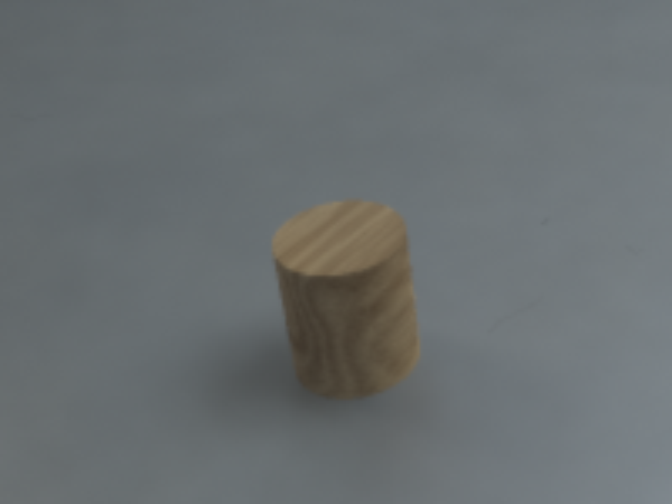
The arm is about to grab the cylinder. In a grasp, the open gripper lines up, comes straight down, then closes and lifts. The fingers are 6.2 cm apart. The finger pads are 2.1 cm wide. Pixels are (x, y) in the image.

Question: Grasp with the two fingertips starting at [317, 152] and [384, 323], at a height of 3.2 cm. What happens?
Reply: The fingers miss it, and close on air.
